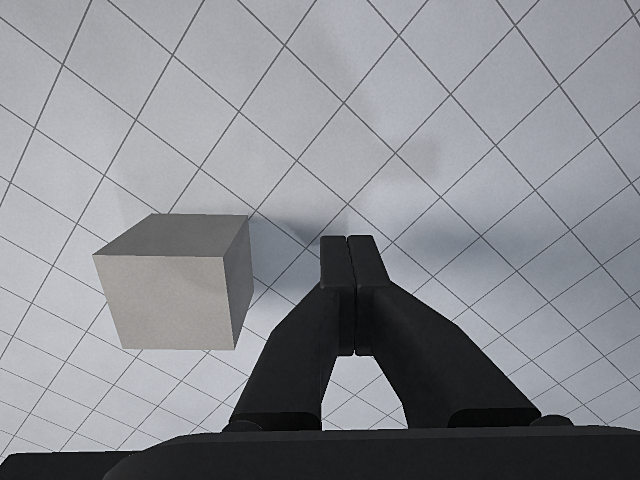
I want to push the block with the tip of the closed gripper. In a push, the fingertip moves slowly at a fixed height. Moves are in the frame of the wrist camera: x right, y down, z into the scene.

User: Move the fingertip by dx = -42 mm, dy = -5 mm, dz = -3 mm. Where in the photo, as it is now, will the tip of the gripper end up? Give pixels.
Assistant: [214, 251]

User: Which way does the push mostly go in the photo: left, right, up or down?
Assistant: left

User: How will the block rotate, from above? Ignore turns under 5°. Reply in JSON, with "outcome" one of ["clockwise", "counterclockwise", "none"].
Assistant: {"outcome": "counterclockwise"}

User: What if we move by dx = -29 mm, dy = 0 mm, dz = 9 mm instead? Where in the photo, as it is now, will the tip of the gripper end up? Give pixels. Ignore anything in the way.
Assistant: [262, 264]

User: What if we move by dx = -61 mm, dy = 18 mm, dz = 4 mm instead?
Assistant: [165, 319]

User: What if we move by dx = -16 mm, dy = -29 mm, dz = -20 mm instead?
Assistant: [289, 160]
